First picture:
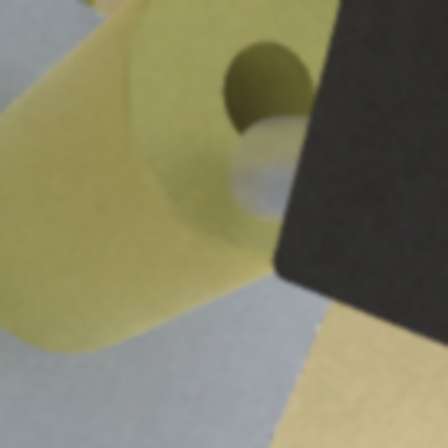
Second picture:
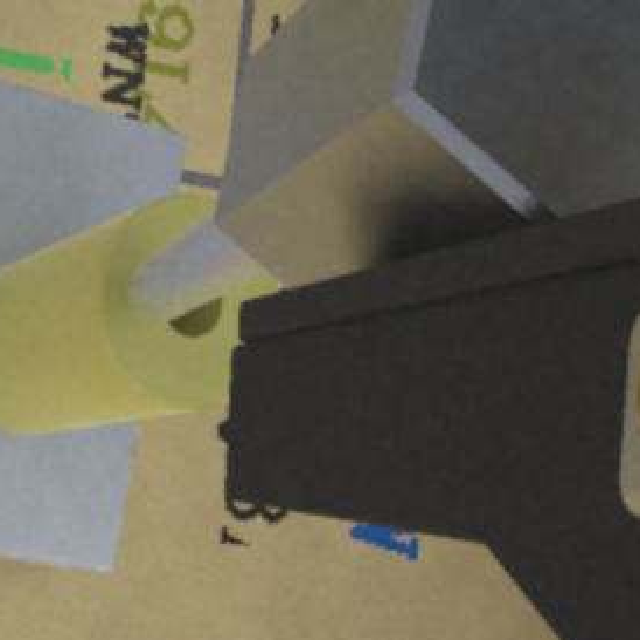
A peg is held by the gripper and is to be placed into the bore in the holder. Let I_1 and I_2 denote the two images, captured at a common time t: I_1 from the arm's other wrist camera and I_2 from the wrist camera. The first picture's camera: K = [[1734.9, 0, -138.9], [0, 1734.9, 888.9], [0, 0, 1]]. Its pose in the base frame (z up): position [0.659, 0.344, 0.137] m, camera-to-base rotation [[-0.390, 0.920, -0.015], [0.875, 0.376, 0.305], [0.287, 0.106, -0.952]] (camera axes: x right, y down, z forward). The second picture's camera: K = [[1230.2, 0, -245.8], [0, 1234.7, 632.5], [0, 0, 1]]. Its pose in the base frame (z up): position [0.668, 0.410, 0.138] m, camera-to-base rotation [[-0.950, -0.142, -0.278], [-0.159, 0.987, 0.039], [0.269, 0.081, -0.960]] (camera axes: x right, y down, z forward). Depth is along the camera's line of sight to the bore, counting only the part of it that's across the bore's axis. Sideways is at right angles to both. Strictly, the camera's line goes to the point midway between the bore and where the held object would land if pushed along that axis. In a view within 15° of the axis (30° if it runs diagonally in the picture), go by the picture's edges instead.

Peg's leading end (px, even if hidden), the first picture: [269, 169]
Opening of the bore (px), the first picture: [269, 95]
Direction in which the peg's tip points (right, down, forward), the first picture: [-0.22, -0.40, 0.89]
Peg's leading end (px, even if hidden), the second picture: [159, 289]
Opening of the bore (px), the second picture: [192, 302]
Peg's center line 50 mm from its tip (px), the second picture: [488, 90]
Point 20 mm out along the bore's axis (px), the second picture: [361, 253]
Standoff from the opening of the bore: 0.0031 m
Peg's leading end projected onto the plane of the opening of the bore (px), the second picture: [139, 296]
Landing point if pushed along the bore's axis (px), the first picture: [242, 184]
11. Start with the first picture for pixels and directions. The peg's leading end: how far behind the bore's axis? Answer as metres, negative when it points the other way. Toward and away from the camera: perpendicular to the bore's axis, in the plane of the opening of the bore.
-0.0041
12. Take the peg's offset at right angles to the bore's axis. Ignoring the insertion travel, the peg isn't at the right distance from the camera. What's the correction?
Move it farther from the camera.
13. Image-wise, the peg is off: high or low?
Low
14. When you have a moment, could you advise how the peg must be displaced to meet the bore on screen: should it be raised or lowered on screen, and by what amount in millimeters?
Raised, 3.5 mm
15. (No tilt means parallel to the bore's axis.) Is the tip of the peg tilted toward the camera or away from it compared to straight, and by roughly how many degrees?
Away from the camera, 12.3°
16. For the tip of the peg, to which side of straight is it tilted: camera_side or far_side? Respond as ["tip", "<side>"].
["tip", "far_side"]
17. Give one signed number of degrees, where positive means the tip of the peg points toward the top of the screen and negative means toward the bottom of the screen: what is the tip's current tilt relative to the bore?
12.9
